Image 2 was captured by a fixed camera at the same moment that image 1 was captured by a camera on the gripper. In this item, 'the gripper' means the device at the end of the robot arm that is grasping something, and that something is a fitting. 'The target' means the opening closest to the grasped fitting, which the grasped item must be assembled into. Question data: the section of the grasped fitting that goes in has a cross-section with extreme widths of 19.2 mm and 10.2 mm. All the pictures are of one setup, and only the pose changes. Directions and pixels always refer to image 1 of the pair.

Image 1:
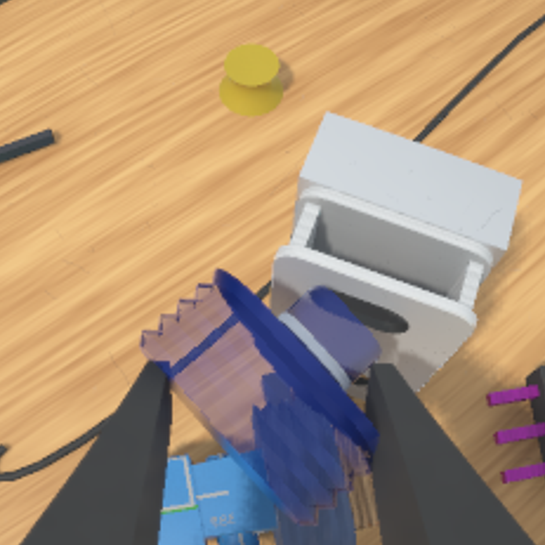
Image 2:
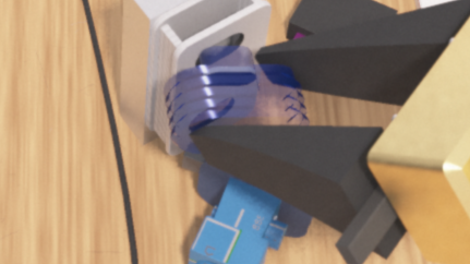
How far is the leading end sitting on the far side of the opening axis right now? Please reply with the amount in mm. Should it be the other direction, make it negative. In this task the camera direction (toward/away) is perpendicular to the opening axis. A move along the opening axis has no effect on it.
-6

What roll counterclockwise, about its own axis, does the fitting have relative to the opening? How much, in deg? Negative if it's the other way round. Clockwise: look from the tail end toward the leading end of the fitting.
-8.4

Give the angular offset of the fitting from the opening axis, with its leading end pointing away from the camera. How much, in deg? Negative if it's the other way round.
-1.7

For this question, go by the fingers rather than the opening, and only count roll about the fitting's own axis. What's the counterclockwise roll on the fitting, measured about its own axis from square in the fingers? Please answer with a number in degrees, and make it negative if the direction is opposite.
-6.2
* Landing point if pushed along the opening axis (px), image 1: (356, 298)

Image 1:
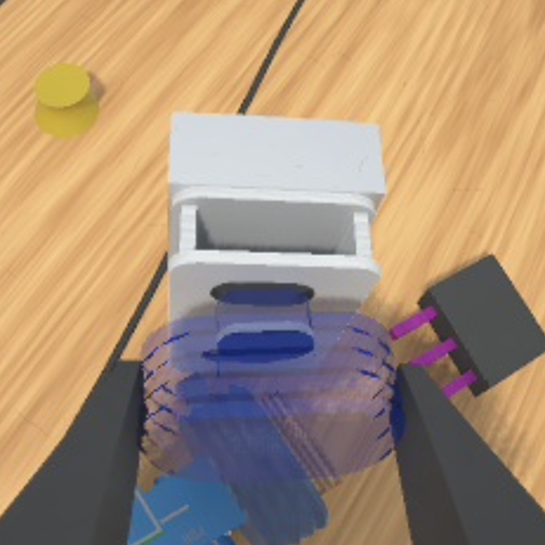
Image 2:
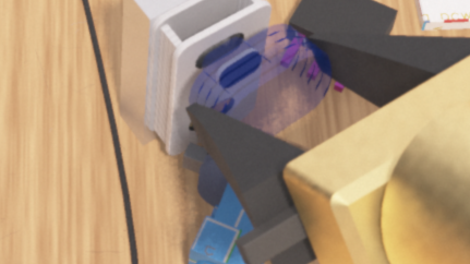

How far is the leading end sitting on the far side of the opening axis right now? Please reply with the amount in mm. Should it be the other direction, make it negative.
0

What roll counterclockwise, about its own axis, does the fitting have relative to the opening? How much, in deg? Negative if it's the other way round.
4.7

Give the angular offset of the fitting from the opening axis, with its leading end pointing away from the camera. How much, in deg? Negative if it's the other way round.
17.5

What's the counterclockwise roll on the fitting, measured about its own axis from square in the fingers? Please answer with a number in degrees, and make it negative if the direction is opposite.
0.6
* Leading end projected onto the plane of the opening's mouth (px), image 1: (262, 294)
